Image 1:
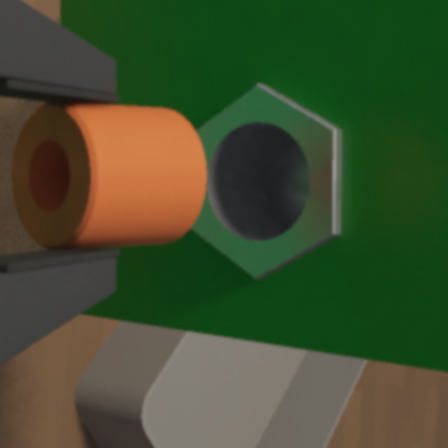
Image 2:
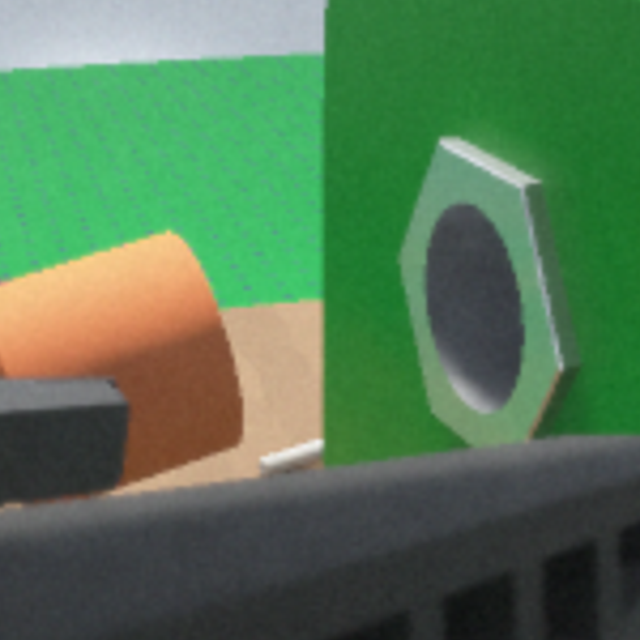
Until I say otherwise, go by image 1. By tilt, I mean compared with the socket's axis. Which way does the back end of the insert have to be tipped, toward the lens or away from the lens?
Toward the lens

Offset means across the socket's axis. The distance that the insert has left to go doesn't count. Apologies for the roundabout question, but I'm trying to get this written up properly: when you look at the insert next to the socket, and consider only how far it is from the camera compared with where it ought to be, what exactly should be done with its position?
Move it farther from the camera

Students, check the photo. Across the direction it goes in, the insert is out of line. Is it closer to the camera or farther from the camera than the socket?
Closer

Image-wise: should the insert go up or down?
Down

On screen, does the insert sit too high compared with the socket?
Yes

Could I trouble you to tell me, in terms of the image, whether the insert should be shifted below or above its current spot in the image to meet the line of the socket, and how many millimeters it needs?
Below, 1 mm
